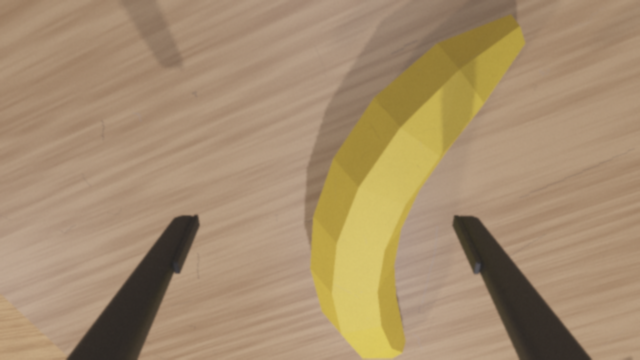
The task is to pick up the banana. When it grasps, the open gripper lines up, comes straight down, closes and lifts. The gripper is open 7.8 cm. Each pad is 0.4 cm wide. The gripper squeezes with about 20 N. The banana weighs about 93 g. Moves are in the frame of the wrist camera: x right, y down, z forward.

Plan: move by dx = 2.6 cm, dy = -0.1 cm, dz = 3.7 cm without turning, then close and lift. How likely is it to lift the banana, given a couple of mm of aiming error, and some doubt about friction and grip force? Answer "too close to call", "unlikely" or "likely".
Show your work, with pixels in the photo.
Open fingertips: (290, 209) and (489, 210)
Their height above the table: 0.9 cm
Way in: clear.
The fingers overlap it by 2.1 cm from their tips.
Width at the pads: 3.6 cm
Once gripped, the pads press on it about 10° from head-on.
Weight: about 93 g
Center of mass: (379, 224), 1.4 cm horizontally from the middle of where it's gripped
The pads can hold that.
Answer: likely

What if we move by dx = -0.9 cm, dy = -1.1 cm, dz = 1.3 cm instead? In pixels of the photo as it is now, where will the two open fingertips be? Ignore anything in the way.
(184, 184) and (414, 184)

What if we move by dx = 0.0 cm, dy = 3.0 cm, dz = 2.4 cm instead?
(217, 296) and (432, 296)
